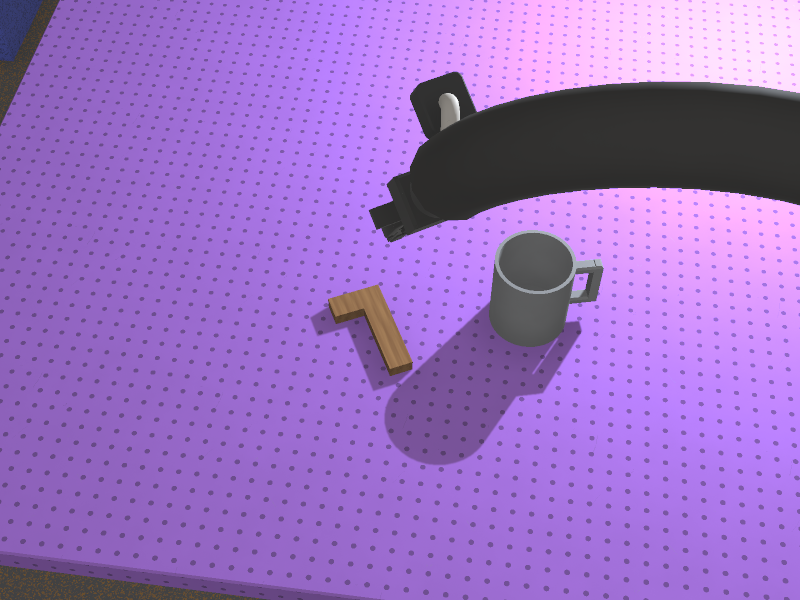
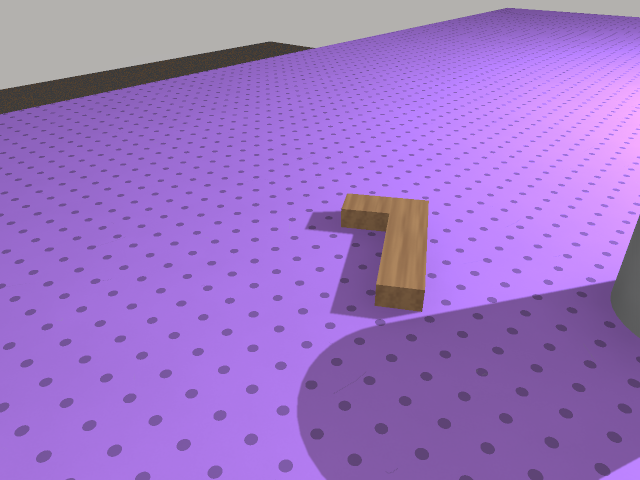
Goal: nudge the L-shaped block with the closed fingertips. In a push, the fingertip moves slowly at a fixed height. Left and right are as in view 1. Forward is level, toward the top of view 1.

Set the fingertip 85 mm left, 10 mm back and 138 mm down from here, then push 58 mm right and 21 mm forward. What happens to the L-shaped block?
It slides, and turns clockwise by about 25° (seen from above).
